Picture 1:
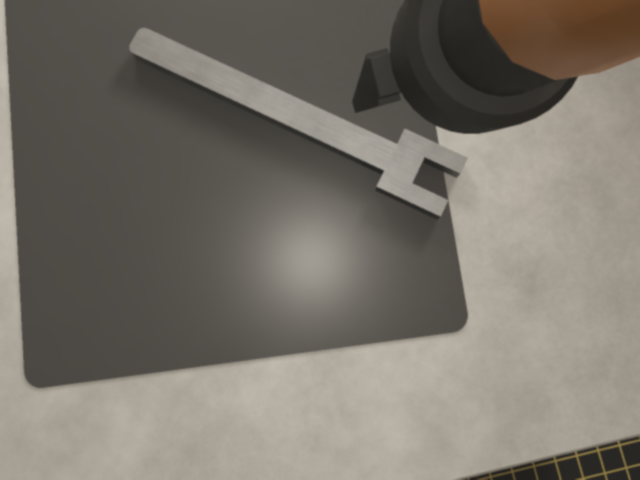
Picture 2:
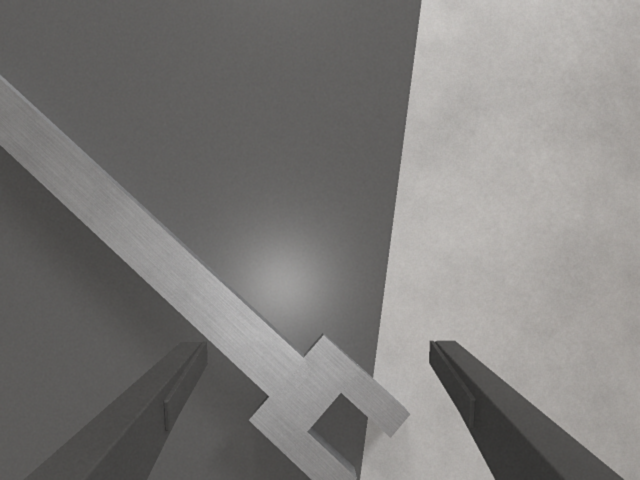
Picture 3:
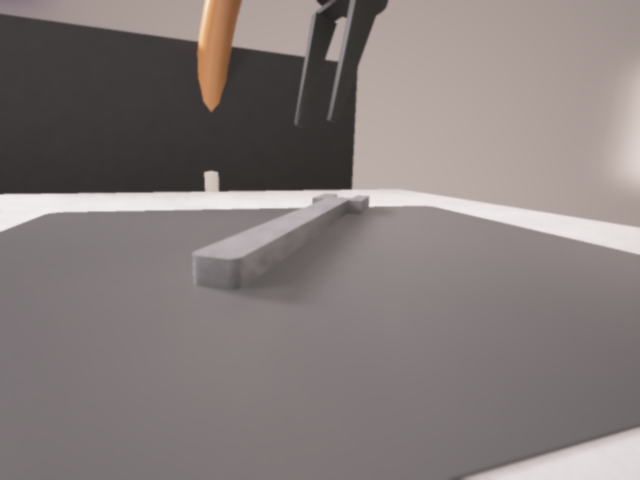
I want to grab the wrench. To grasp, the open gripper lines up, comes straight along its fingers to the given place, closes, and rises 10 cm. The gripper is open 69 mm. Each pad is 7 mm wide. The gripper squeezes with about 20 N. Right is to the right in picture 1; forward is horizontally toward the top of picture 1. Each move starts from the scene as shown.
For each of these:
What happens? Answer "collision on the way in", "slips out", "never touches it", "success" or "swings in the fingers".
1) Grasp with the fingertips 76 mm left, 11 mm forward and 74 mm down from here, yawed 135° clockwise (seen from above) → success
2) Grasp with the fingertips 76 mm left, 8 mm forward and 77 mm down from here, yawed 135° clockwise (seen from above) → success
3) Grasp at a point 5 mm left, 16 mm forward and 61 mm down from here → never touches it
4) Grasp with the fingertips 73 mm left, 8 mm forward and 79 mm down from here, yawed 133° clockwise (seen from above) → success
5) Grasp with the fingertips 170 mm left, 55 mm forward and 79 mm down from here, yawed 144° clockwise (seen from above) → swings in the fingers
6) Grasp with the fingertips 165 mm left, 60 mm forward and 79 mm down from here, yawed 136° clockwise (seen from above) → swings in the fingers
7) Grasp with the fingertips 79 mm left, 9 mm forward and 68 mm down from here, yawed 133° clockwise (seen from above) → never touches it
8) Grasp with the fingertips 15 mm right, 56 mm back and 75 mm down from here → slips out
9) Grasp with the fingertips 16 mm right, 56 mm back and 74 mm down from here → slips out
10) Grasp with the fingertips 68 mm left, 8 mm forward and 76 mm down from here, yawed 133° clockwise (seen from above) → success
